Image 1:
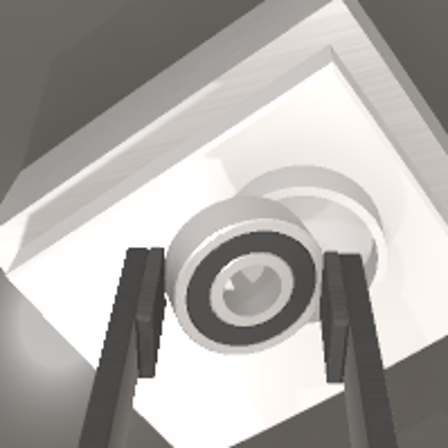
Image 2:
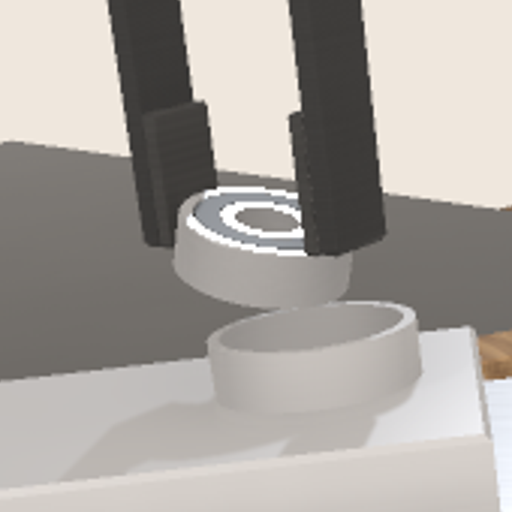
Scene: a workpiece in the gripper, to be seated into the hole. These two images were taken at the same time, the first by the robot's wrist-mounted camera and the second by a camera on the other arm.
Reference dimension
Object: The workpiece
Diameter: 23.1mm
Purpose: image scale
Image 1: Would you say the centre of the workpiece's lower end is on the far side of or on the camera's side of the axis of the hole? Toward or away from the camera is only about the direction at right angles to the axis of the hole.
camera's side
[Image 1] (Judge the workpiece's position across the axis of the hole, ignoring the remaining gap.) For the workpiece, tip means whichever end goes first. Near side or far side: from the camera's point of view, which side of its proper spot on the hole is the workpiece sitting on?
Near side
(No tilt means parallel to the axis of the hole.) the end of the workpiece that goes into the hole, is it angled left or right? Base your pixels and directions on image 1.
left
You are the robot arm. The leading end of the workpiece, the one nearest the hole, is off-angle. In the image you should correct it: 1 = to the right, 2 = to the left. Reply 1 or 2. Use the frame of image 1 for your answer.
1
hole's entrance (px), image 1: (302, 262)
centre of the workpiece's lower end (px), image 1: (237, 265)
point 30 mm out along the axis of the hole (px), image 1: (307, 385)
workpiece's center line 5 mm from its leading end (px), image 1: (247, 282)
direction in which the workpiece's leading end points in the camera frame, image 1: [-0.28, -0.36, 0.89]
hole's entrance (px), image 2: (311, 327)
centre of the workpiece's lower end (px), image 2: (261, 272)
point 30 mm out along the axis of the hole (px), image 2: (278, 90)
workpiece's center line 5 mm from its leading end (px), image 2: (265, 237)
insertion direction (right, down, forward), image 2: [0.12, 0.94, 0.31]
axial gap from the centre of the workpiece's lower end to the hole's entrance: 6.2 mm
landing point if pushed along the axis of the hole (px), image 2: (268, 318)
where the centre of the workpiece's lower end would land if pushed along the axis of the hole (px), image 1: (239, 244)
